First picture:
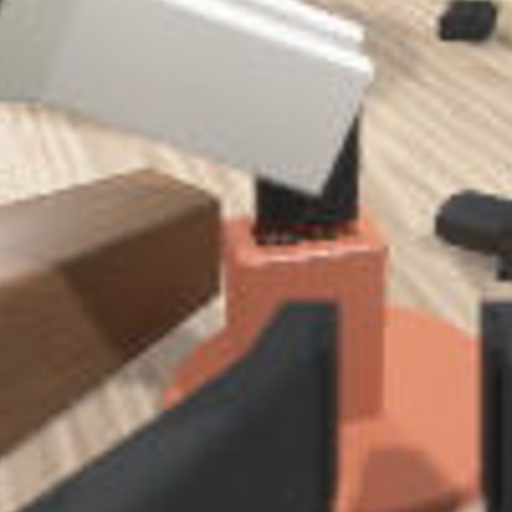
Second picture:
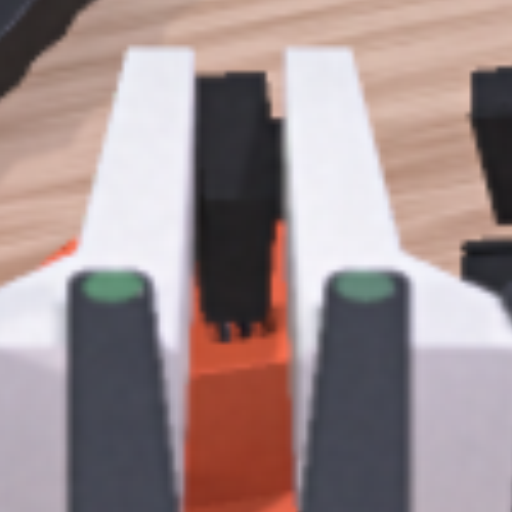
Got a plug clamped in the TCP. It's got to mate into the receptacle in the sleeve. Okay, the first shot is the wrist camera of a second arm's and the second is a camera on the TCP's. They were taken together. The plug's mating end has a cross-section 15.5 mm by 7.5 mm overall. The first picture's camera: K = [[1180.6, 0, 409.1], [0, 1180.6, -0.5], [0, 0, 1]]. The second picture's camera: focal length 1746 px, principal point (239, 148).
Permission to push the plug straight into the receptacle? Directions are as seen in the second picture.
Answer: Not yet. Twist the plug 6° counterclockwise, as seen from its tail end. Then push it straight in.
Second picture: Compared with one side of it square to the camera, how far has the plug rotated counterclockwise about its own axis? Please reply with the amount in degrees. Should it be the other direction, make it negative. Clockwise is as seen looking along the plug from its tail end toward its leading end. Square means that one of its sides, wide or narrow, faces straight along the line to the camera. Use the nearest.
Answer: 8
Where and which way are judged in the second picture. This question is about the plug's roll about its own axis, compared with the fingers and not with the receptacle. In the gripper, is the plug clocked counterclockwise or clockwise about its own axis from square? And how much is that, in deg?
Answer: 6° counterclockwise
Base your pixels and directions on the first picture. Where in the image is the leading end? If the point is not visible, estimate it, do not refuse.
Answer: (305, 214)
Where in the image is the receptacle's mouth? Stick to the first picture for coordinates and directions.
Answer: (304, 230)
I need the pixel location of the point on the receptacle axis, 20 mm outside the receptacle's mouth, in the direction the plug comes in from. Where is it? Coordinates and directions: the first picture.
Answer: (306, 109)
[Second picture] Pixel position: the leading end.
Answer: (229, 267)
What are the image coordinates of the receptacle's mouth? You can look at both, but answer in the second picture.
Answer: (230, 281)
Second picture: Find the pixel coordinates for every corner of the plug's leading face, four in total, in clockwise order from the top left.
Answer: (191, 215), (255, 211), (269, 322), (202, 326)
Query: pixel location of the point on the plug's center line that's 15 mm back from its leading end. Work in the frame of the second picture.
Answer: (233, 185)
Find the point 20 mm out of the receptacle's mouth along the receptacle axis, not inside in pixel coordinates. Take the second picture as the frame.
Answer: (235, 171)
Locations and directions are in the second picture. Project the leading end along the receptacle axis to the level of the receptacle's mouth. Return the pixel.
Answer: (228, 281)
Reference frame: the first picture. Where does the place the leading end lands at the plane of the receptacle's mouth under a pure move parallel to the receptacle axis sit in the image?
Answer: (305, 229)
